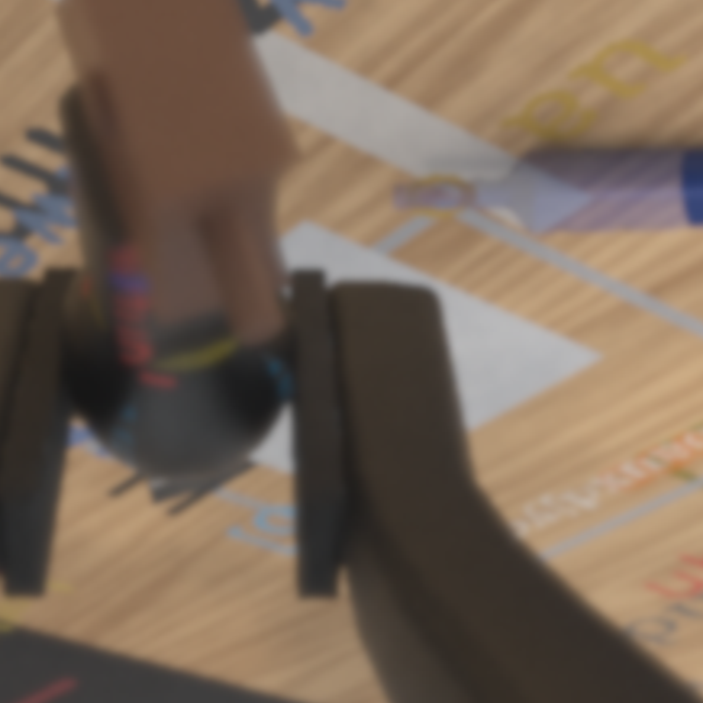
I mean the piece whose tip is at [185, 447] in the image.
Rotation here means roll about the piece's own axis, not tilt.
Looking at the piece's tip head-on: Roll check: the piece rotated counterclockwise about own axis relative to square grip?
no
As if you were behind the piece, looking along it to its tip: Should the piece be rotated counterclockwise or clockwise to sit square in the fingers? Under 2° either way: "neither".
clockwise
